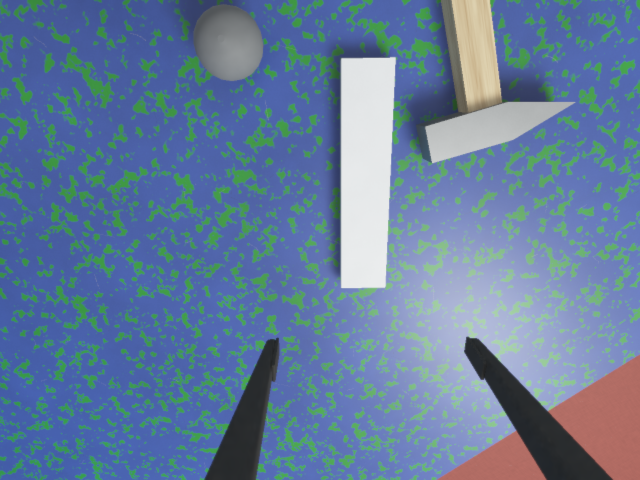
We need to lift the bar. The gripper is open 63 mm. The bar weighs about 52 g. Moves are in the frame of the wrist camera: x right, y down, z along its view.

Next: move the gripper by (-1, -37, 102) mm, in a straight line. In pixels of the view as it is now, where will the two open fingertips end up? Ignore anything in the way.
(295, 238) and (398, 238)

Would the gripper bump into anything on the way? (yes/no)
no
